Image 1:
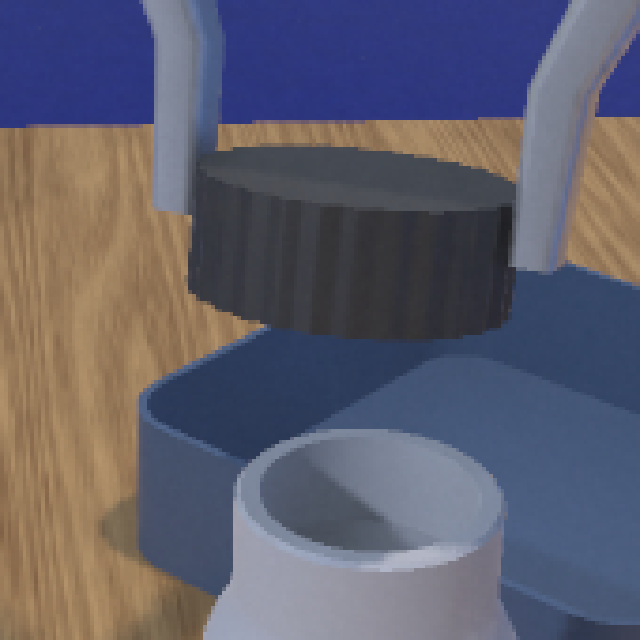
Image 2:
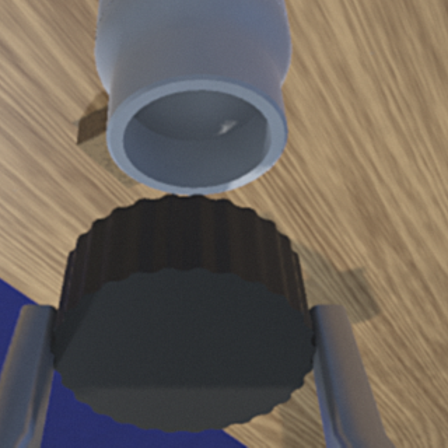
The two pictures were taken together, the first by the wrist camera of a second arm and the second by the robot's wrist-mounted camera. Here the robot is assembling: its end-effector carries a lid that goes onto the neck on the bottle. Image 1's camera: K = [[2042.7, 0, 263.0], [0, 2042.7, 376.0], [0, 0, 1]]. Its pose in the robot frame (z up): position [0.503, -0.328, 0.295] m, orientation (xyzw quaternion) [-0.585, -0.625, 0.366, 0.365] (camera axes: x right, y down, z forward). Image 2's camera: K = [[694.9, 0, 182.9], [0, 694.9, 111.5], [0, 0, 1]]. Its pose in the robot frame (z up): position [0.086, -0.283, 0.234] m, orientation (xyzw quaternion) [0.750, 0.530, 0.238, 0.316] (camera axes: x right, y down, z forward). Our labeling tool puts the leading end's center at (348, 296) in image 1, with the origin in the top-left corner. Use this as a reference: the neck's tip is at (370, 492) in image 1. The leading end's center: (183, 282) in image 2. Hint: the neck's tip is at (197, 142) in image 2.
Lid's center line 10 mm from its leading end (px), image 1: (354, 234)
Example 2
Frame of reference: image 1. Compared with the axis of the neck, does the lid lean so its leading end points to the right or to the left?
Left
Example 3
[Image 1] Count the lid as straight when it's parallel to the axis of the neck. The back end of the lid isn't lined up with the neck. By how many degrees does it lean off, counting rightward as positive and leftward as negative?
+2°
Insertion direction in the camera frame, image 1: [-0.03, 0.88, 0.47]
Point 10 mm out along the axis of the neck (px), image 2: (198, 174)
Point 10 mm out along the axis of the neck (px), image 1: (373, 439)
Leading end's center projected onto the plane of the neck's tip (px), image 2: (180, 152)
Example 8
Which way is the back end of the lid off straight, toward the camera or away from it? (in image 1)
Away from the camera, by 12°.
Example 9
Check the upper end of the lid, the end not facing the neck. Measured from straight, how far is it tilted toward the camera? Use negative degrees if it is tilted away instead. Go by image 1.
-12°
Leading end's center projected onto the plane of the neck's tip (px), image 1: (338, 496)
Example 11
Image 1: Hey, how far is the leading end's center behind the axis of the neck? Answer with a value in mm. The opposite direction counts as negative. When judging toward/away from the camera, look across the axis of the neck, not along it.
-2
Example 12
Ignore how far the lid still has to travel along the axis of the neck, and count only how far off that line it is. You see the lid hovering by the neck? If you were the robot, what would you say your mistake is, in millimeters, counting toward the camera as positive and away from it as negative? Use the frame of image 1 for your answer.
+2 mm
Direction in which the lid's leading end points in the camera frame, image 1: [-0.08, 0.96, 0.28]
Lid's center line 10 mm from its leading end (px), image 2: (183, 320)
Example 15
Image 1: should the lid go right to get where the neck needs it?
yes
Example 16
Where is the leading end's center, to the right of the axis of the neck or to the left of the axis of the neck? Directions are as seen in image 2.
Left
